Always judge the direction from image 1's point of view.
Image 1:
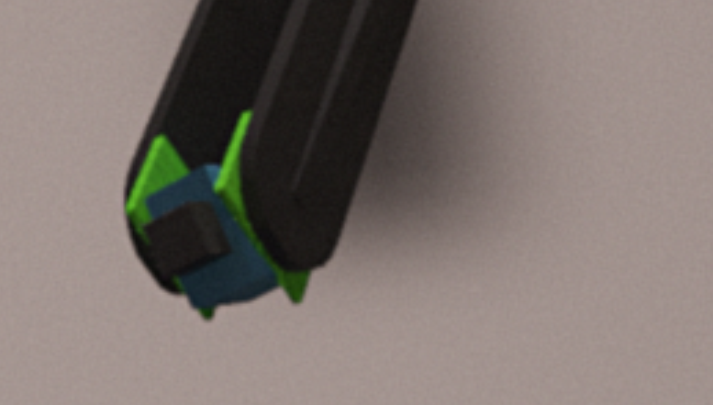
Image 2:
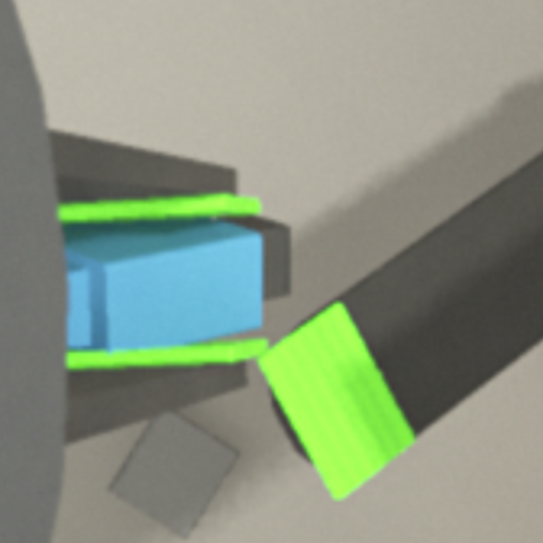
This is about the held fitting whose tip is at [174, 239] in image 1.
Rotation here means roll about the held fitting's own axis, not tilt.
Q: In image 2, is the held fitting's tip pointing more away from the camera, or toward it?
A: Away
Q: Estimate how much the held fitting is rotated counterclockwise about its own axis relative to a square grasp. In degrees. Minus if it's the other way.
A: 14
